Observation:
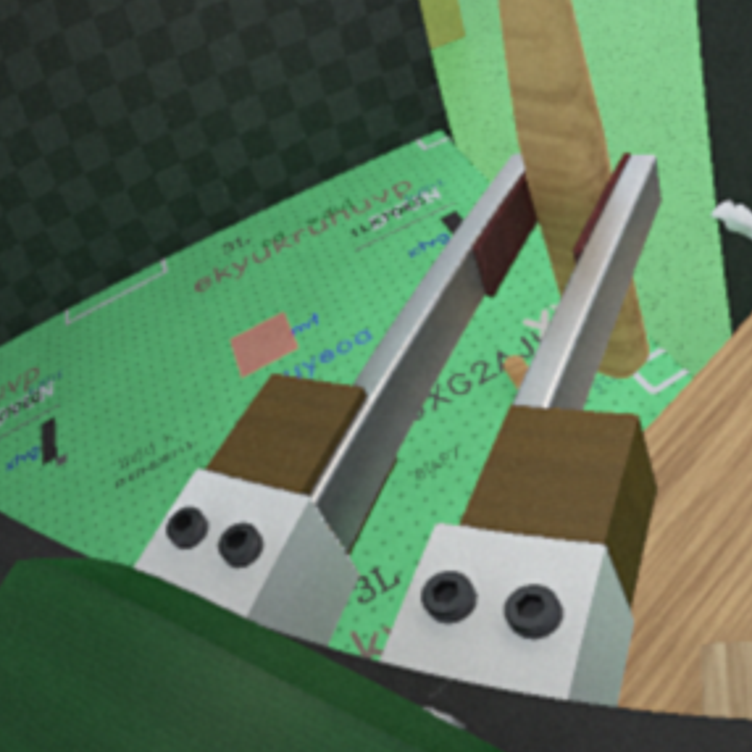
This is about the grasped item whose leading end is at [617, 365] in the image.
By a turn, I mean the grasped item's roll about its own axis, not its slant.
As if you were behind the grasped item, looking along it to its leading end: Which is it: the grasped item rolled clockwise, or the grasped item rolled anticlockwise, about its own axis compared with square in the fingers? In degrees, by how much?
clockwise, 12.9°
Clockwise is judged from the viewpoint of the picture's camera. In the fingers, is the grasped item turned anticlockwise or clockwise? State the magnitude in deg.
clockwise, 12.9°
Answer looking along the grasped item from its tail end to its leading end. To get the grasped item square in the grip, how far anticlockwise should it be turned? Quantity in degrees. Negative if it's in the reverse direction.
12.9
